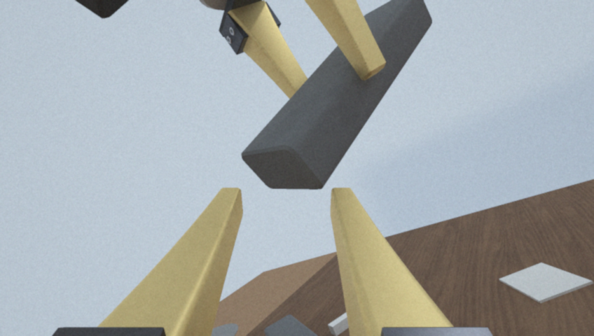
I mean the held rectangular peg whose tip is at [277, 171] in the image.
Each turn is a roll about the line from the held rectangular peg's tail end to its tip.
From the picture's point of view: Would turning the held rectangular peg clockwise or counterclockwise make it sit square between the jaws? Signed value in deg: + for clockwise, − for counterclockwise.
-18
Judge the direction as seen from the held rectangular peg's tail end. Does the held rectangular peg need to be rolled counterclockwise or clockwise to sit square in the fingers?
clockwise
